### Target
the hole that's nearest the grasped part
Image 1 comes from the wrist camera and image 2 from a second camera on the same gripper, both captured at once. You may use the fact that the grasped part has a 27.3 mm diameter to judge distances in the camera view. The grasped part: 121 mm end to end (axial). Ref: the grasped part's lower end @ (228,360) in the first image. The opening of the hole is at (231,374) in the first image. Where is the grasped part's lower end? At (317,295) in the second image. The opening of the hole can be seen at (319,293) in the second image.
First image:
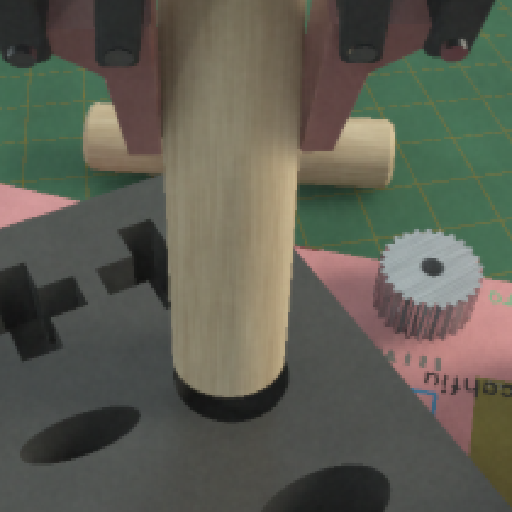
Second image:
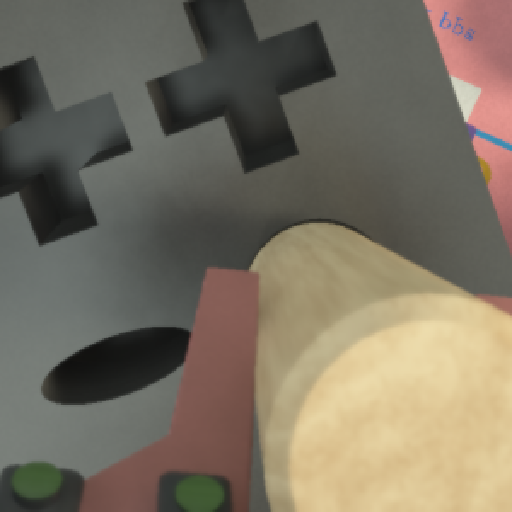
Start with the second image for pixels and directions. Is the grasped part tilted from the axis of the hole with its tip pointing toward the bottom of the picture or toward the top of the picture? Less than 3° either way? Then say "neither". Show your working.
Tip at (317,295)
50 mm back along its center line: (344,335)
If it were straight, that would be at (338,382)
The difference has a component of 46.0 px toward the top of the picture
At about 6.85 px/mm, that's 46.0 / 6.85 = 6.7 mm
Its rear end leans asin(6.7 / 50) = 8° that way, so its tip points toward the bottom of the picture
Answer: down
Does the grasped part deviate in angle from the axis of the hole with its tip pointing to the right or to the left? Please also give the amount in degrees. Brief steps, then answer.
Tip at (317,295)
50 mm back along its center line: (344,335)
If it were straight, that would be at (338,382)
The difference has a component of 5.7 px to the right
At about 7.01 px/mm, that's 5.7 / 7.01 = 0.8 mm
Its rear end leans asin(0.8 / 50) = 1° that way, so its tip points to the left
Answer: left, 1°
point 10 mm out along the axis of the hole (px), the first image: (232,350)
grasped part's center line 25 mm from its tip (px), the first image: (229,285)
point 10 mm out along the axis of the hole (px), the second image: (322,307)
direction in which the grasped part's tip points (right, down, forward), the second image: [-0.06, 0.05, 1.00]
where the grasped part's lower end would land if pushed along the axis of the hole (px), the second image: (315,289)
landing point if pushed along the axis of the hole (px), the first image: (228,371)
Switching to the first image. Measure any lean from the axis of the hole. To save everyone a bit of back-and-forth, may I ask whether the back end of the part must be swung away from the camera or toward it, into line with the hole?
Toward
